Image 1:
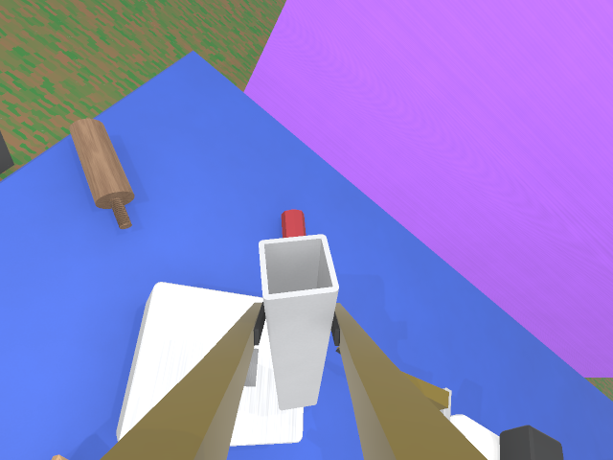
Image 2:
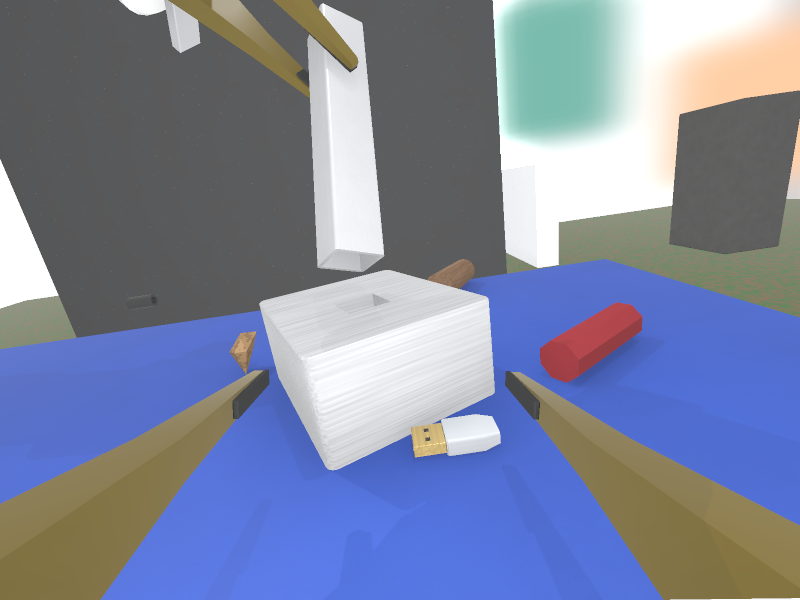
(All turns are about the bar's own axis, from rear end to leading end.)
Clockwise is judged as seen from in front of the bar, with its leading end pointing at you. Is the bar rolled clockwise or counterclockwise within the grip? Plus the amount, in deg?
8° clockwise
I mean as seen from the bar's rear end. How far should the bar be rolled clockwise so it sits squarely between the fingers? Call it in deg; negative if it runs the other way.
8
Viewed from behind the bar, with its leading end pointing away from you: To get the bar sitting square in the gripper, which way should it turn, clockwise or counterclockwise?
clockwise
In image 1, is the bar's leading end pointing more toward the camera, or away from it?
away
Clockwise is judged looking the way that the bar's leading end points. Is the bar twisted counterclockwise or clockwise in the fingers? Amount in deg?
8° counterclockwise
